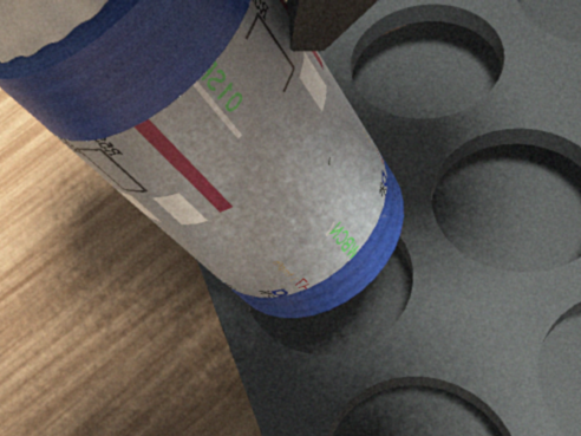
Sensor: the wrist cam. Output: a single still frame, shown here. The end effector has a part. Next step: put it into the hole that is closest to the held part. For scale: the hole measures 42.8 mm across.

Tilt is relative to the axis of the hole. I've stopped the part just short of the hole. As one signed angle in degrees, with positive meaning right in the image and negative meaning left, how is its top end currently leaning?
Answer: -18°
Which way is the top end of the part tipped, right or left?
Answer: It's tipped left.
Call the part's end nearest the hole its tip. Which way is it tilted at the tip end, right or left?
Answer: right
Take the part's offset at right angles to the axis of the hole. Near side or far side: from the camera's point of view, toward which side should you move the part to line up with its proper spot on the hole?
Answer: Far side
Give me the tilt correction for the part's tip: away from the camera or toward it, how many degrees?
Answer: Away from the camera, 7°
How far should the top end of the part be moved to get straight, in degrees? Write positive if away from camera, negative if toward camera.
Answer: -7°
